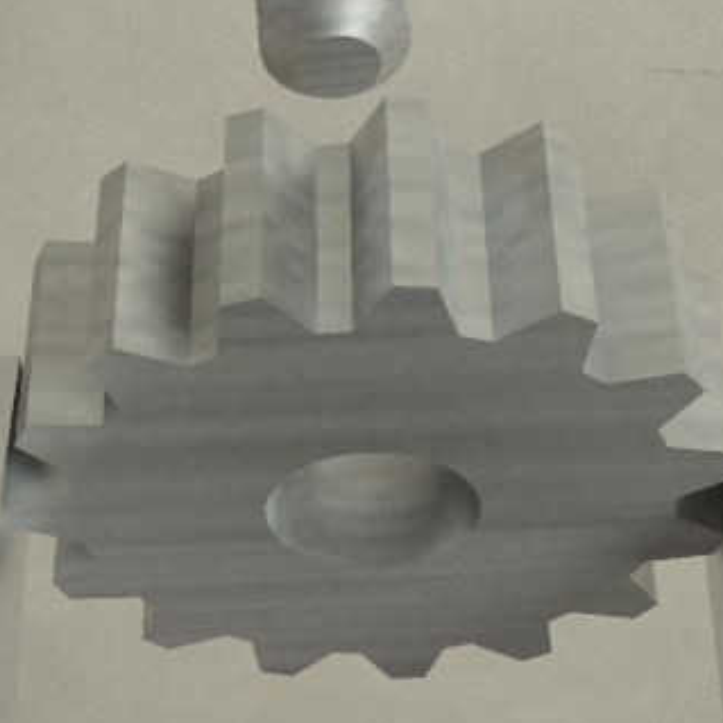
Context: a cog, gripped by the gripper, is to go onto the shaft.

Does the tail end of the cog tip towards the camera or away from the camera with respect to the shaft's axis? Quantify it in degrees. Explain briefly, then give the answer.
Leading end at (368, 333)
10 mm back along its center line: (372, 501)
If it were straight, that would be at (388, 499)
The difference has a component of 0.5 px away from the camera
At about 11.34 px/mm, that's 0.5 / 11.34 = 0.0 mm
Its tail end leans asin(0.0 / 10) = 0° that way
Answer: 0°

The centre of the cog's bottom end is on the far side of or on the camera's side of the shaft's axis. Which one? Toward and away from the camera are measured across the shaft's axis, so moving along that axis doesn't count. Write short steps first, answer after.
Leading end at (368, 333), shaft at (338, 67)
Gap along the axis ≈ 18.3 mm
Pushed straight on, it lands at (337, 78)
Its miss has a component of 10.6 px away from the camera
Scale that way ≈ 12.62 px/mm
Offset = 10.6 / 12.62 = 0.8 mm
Answer: Far side

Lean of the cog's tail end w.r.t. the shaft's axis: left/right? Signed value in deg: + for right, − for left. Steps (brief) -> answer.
Leading end at (368, 333)
10 mm back along its center line: (372, 501)
If it were straight, that would be at (388, 499)
The difference has a component of 15.7 px left
At about 21.02 px/mm, that's 15.7 / 21.02 = 0.7 mm
Its tail end leans asin(0.7 / 10) = 4° that way, so its leading end points right
Answer: -4
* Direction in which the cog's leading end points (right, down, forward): [0.00, -0.79, 0.62]
